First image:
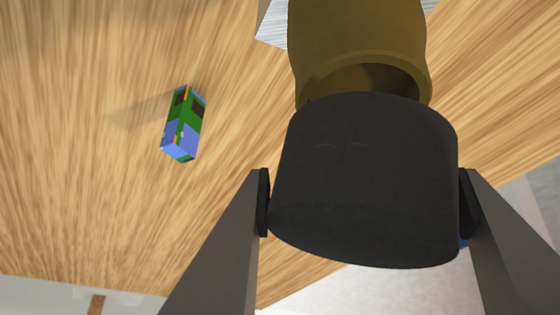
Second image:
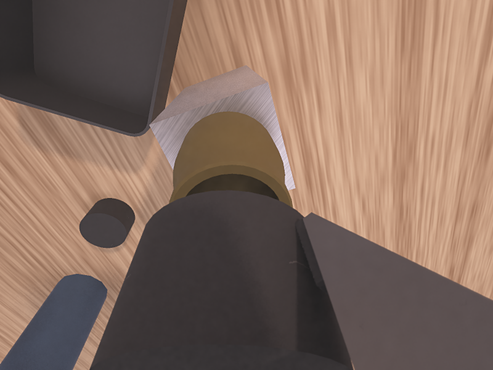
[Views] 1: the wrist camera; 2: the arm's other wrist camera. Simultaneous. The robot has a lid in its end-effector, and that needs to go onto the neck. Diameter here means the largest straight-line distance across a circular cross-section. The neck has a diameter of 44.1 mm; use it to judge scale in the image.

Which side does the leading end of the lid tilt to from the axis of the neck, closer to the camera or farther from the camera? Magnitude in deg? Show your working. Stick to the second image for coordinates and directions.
Leading end at (230, 253)
20 mm back along its center line: (226, 329)
If it were straight, that would be at (232, 320)
The difference has a component of 10.5 px farther from the camera
At about 2.7 px/mm, that's 10.5 / 2.7 = 3.9 mm
Its back end leans asin(3.9 / 20) = 11° that way, so its leading end points closer to the camera
Answer: closer, 11 deg
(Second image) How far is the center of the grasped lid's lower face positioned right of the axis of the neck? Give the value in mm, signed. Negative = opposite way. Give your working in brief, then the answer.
Leading end at (230, 253), neck at (231, 219)
Gap along the axis ≈ 16.8 mm
Pushed straight on, it lands at (228, 217)
Its miss has a component of 2.5 px left
Scale that way ≈ 2.87 px/mm
Offset = 2.5 / 2.87 = 0.9 mm
Answer: -0.9
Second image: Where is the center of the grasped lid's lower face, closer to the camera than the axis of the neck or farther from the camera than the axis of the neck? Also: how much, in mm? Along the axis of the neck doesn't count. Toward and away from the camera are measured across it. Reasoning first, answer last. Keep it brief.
The second image: leading end at (230, 253), neck at (231, 219)
The first image: leading end at (367, 143), neck at (362, 105)
Let g be the gap along the axis, d the offset away from the second image's camera, and s the offset to the right in the second image
s ≈ -0.9 mm
In the second image it looks 9.4 mm out along the axis: 0.61 g + 0.79 d + 0.01 s = 9.4
In the first image it looks 0.3 mm across the axis (right is positive): -0.83 d + 0.56 s = 0.3
Solving: g = 16.7 mm, d = -1.0 mm
Answer: closer, 1.0 mm
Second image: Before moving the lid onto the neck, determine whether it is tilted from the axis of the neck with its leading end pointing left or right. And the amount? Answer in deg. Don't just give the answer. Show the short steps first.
Leading end at (230, 253)
20 mm back along its center line: (226, 329)
If it were straight, that would be at (232, 320)
The difference has a component of 6.1 px left
At about 4.53 px/mm, that's 6.1 / 4.53 = 1.3 mm
Its back end leans asin(1.3 / 20) = 4° that way, so its leading end points right
Answer: right, 4 deg
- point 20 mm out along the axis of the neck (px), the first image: (368, 155)
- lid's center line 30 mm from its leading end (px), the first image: (356, 240)
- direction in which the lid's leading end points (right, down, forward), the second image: [0.00, -0.64, 0.77]
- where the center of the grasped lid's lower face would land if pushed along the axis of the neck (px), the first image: (362, 102)
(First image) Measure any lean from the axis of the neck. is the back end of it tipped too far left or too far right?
left
